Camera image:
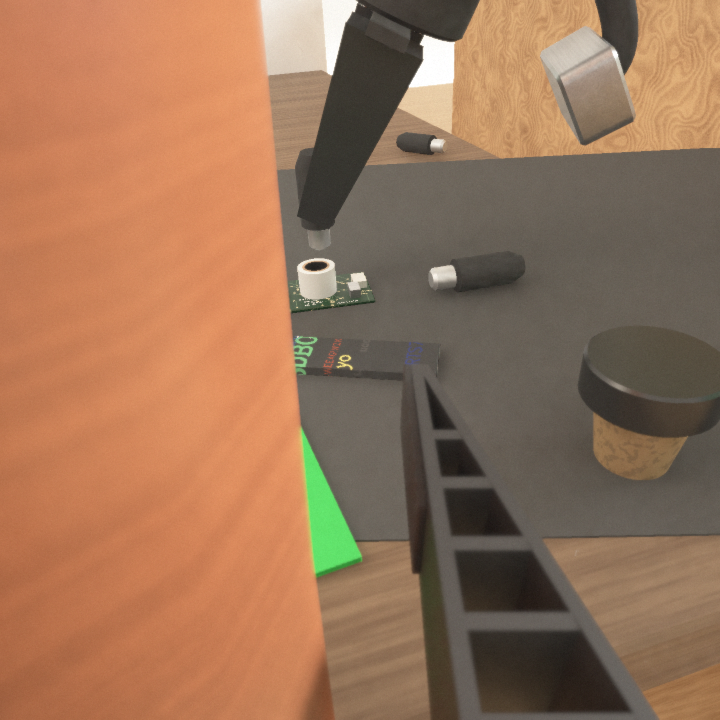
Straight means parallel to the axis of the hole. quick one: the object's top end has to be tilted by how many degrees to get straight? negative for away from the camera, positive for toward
-5.4°

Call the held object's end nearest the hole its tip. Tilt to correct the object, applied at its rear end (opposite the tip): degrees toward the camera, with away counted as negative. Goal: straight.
-5.4°

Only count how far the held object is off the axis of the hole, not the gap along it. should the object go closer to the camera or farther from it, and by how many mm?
closer to the camera, 9.7 mm

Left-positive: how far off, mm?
-3.3 mm

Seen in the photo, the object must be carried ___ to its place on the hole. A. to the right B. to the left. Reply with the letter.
B
